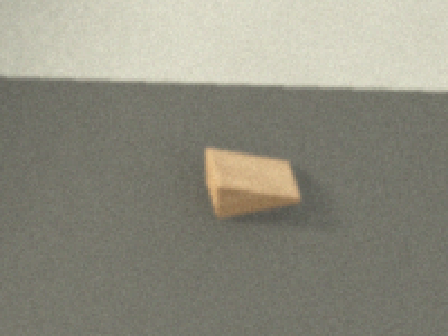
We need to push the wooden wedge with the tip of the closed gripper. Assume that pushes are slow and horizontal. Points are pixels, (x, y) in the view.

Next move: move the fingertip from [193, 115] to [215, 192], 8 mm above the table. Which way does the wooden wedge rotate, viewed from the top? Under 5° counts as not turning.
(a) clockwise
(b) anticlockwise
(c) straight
b
